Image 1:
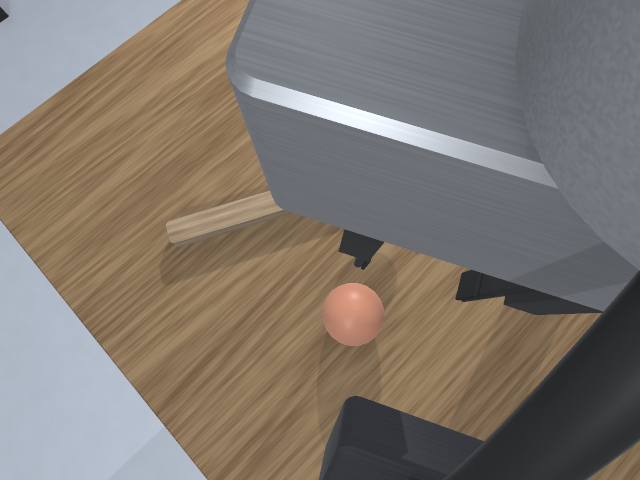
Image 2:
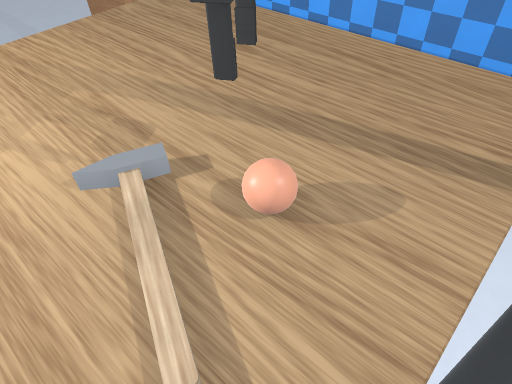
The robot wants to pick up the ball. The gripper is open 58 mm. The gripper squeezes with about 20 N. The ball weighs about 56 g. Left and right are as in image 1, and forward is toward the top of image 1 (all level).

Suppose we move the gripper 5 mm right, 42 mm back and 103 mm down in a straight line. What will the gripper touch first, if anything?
The ball
